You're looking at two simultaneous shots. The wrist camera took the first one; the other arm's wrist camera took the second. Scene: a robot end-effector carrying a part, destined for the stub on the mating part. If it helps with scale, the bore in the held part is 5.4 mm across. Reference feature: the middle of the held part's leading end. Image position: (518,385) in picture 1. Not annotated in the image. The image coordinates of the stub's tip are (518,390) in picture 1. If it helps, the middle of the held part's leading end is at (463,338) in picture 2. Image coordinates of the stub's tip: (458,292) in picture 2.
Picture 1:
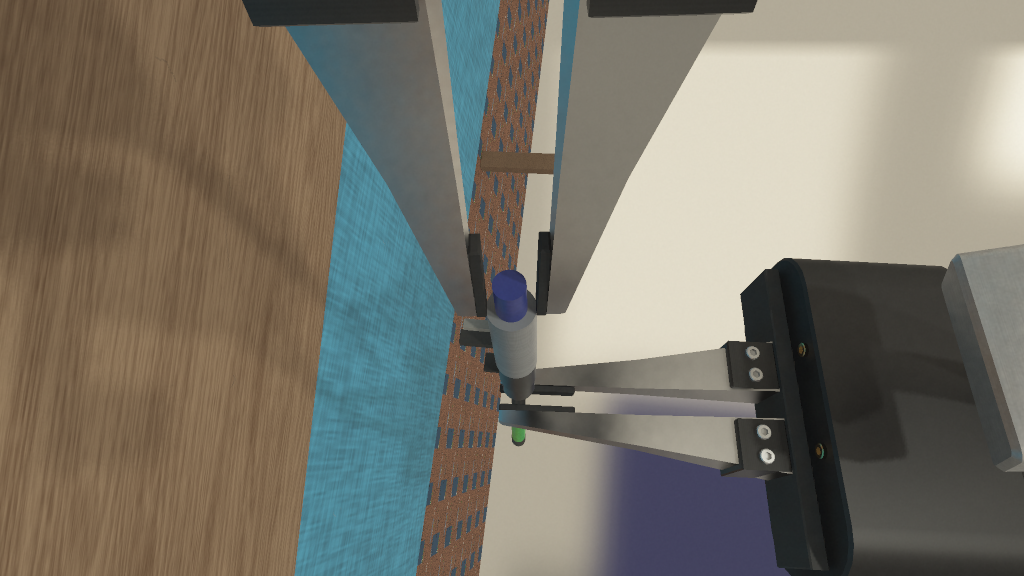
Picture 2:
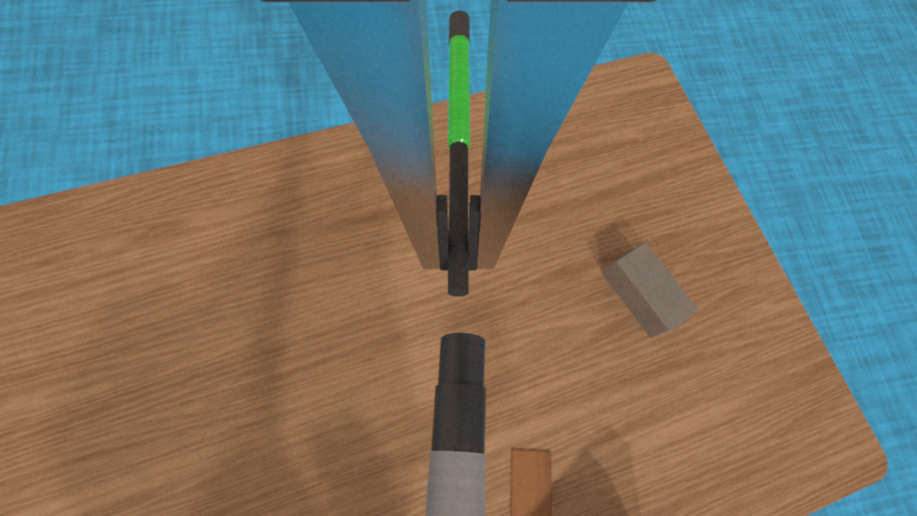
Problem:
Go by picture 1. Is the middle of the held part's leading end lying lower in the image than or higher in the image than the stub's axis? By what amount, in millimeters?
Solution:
Lower, 1.1 mm
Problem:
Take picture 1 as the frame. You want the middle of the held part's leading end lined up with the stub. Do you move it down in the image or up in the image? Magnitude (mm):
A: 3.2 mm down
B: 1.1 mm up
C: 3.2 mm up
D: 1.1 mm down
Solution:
B
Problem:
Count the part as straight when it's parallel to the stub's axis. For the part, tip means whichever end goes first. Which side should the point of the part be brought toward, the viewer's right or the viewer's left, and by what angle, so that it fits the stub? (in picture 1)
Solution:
The viewer's left, 2°
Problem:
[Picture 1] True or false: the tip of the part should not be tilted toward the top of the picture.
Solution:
False
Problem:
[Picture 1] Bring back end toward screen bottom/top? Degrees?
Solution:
Toward screen bottom, 3°
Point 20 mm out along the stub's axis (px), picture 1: (518,374)
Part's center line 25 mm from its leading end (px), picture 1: (516,358)
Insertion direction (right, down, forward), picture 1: [0.01, 0.42, 0.91]
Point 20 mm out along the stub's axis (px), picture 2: (457,376)
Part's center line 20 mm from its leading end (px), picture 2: (458,429)
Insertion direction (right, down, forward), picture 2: [0.00, -0.90, 0.43]
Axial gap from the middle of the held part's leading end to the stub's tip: 11.4 mm
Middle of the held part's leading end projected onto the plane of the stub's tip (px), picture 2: (463,292)
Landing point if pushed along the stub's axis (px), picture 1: (518,393)
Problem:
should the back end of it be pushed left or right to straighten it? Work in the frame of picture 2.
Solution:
right
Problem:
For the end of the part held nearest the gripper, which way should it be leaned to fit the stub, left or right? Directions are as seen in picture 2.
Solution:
right
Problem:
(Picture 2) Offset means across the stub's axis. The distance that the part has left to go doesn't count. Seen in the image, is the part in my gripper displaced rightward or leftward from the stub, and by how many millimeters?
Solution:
Rightward, 1.1 mm
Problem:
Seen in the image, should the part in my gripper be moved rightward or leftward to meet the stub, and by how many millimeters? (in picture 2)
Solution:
Leftward, 1.1 mm
